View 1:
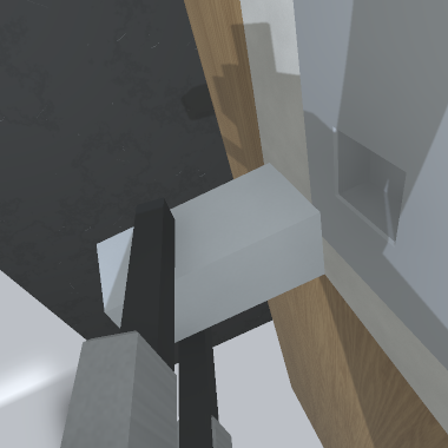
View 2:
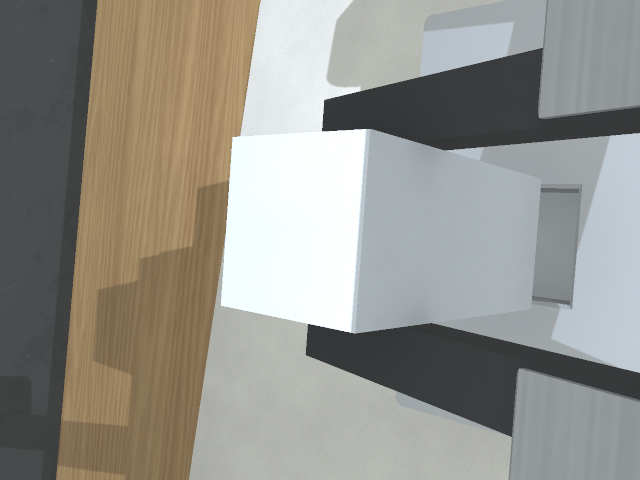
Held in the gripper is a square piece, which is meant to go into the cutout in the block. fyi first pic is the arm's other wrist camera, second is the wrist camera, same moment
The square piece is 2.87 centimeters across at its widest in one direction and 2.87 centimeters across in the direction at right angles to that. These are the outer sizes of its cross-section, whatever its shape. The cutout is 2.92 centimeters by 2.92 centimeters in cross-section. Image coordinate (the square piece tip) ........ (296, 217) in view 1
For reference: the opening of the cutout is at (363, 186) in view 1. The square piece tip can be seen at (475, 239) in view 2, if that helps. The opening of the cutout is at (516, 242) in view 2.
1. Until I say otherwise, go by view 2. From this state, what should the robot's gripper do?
It's lined up and straight, so slide it straight in.
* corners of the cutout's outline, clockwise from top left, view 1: (334, 130), (403, 173), (392, 243), (336, 195)
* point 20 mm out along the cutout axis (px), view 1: (307, 212)
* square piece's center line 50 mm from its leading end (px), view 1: (159, 281)
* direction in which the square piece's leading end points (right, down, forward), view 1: [0.90, -0.43, -0.03]
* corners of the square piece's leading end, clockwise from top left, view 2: (427, 178), (541, 178), (531, 309), (418, 293)
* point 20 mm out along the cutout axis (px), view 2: (482, 239)
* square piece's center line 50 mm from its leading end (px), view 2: (344, 230)
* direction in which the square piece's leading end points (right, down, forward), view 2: [0.65, 0.03, 0.76]
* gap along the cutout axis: 23.8 mm
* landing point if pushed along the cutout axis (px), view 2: (516, 243)
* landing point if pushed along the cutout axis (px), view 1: (363, 186)
